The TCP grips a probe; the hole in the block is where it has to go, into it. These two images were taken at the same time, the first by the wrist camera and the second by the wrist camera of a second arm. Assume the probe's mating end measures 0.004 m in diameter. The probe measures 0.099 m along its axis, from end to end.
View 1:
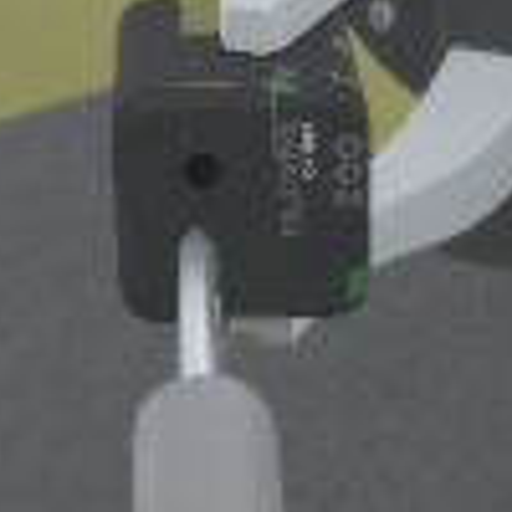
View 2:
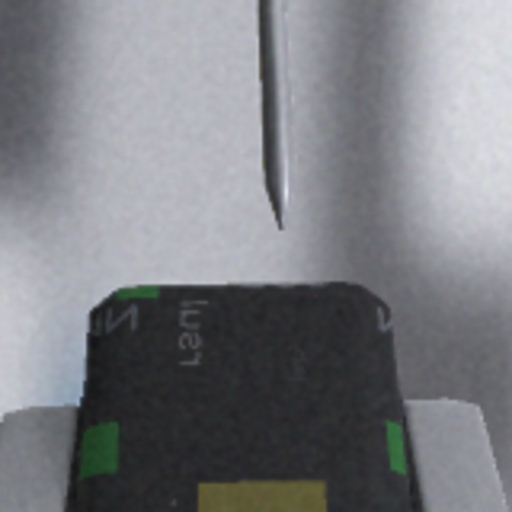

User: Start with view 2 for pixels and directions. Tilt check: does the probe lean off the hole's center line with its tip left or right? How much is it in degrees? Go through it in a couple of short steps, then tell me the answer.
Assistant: Tip at (282, 231)
20 mm back along its center line: (275, 83)
If it were straight, that would be at (275, 83)
The difference has a component of 0.0 px right
At about 7.74 px/mm, that's 0.0 / 7.74 = 0.0 mm
Its back end leans asin(0.0 / 20) = 0° that way
=> 0 deg
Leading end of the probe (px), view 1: (195, 227)
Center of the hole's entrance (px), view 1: (202, 172)
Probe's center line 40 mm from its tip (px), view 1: (204, 442)
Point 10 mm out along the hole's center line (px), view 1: (204, 212)
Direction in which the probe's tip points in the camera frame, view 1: [0.00, -0.29, 0.96]
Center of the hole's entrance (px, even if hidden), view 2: (287, 347)
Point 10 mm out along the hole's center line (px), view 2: (283, 258)
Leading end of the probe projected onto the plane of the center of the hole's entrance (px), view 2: (287, 350)
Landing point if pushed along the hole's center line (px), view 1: (193, 171)

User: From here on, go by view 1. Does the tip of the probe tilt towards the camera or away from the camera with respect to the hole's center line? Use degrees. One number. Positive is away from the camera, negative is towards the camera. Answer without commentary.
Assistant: 0
